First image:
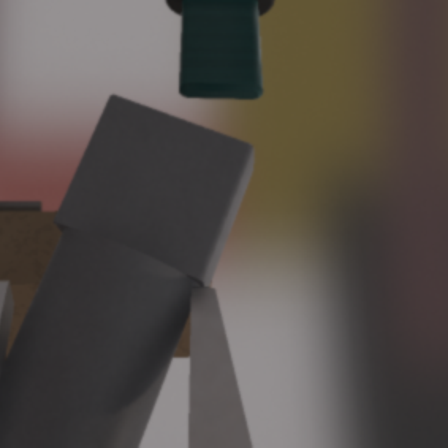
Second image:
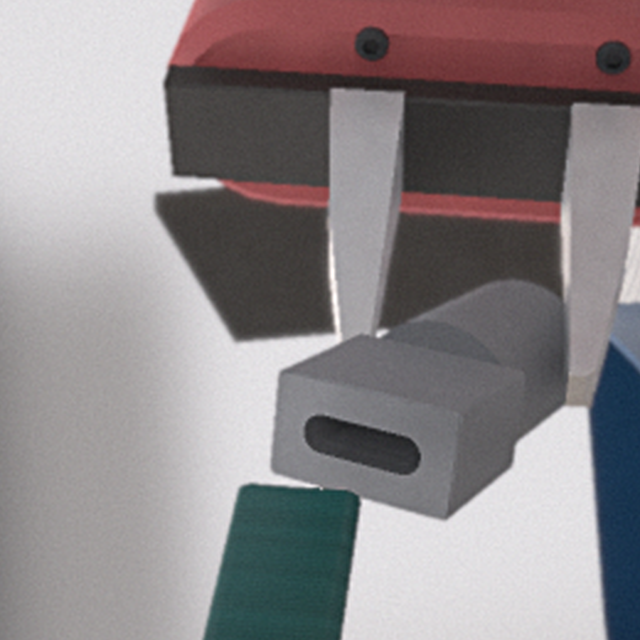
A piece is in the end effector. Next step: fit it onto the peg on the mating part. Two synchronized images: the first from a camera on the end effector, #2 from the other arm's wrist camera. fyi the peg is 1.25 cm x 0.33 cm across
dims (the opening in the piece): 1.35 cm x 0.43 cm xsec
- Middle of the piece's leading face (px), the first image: [183, 131]
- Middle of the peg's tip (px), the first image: [220, 94]
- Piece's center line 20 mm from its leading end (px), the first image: [128, 265]
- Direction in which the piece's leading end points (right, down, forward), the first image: [0.38, -0.85, 0.36]
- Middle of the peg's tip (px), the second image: [300, 492]
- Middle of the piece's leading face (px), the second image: [361, 444]
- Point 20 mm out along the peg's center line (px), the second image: [325, 359]
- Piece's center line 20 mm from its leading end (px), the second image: [436, 398]
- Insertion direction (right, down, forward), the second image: [-0.10, 0.64, -0.76]
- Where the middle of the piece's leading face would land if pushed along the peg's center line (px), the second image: [353, 497]
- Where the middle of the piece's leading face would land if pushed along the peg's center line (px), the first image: [184, 94]

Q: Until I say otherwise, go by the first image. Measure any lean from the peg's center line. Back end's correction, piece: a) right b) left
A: a

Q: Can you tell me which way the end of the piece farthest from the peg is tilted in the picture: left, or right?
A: Left

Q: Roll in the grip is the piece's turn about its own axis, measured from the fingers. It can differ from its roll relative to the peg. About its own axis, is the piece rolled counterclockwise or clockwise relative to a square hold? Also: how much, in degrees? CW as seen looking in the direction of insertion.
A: 3 degrees counterclockwise

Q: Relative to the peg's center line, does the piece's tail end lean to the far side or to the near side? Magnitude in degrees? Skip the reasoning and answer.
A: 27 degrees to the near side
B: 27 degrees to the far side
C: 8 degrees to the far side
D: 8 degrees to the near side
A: B

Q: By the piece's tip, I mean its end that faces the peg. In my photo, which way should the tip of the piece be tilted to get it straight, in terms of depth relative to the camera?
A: Away from the camera

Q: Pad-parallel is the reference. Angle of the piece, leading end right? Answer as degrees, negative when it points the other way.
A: 20

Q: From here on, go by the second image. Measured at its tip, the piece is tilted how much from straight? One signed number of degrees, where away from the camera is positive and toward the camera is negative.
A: -24°
